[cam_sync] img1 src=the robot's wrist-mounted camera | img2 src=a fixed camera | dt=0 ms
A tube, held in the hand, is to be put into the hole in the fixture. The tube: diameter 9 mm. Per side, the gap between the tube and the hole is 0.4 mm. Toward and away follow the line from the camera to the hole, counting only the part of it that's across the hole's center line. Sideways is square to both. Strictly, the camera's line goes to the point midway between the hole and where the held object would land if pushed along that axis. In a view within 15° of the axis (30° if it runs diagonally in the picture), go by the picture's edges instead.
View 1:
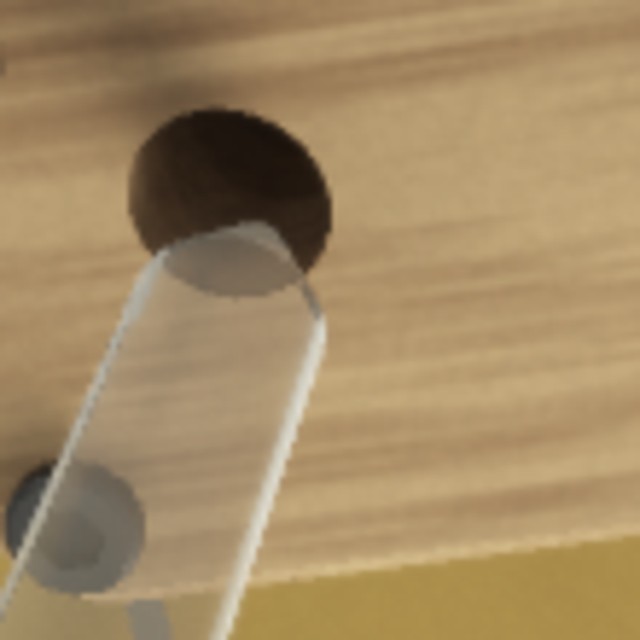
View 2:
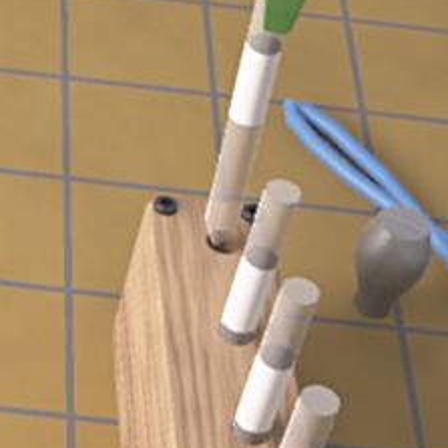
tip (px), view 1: [258, 243]
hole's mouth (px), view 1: [229, 204]
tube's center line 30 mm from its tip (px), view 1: [131, 573]
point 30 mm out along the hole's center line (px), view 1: [96, 500]
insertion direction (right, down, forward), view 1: [0.00, -0.54, 0.84]
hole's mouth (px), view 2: [223, 242]
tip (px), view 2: [216, 243]
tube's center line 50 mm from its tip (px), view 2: [250, 103]
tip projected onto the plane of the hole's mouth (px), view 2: [216, 243]
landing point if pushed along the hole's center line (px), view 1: [258, 241]

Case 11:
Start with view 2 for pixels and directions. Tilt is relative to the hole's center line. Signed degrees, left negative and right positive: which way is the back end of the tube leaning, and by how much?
-3°

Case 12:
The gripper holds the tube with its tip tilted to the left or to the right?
The tip is tilted to the right.

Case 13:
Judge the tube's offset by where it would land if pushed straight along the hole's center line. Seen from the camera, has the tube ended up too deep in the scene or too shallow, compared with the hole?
Too shallow

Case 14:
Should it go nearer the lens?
No

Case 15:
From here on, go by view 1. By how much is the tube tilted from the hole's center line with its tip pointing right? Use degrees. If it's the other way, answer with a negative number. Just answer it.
-1

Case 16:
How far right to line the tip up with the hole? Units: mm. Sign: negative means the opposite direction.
-2

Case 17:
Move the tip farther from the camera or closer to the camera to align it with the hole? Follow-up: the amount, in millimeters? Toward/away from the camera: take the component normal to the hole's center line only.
closer, 1 mm
